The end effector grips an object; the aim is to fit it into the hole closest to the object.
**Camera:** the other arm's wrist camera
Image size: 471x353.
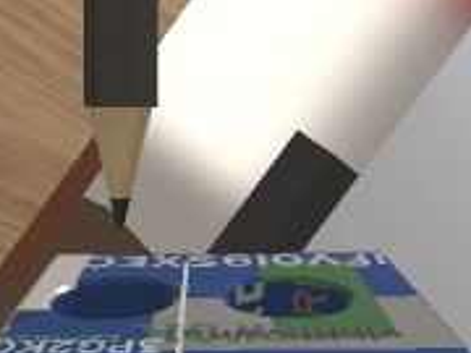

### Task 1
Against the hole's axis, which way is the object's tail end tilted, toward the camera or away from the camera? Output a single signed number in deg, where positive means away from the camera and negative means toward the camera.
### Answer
2
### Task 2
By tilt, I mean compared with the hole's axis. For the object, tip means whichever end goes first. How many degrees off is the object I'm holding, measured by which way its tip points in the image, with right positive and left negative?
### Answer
-2°
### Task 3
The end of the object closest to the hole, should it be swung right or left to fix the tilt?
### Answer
It should be swung right.
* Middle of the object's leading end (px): [120, 226]
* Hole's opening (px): [112, 296]
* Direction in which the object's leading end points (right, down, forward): [-0.01, 1.00, 0.10]
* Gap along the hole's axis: 9.0 mm
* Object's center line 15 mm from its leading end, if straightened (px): [116, 113]
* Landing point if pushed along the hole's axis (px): [122, 292]
